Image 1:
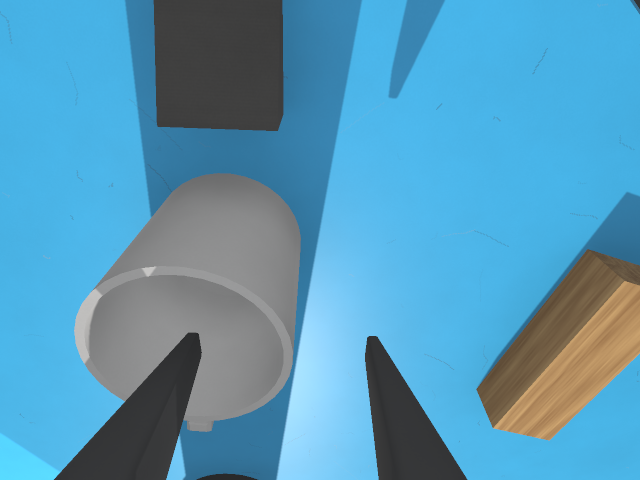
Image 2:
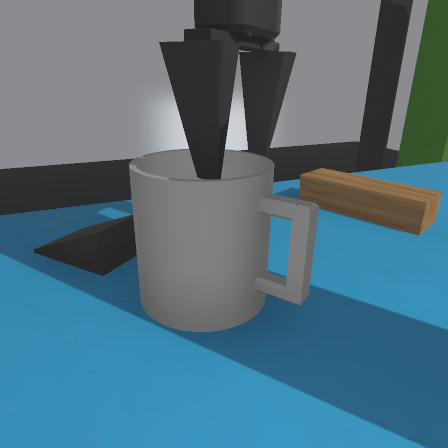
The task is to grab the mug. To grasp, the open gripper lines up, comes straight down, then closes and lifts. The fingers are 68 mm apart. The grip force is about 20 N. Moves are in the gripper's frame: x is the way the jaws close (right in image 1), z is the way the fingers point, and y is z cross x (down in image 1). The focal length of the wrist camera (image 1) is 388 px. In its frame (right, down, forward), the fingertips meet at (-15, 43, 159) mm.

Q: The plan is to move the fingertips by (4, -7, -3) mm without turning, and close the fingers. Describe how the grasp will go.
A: It's held firmly, and lifts cleanly.

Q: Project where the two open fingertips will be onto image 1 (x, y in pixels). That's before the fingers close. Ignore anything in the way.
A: (206, 336) and (378, 340)
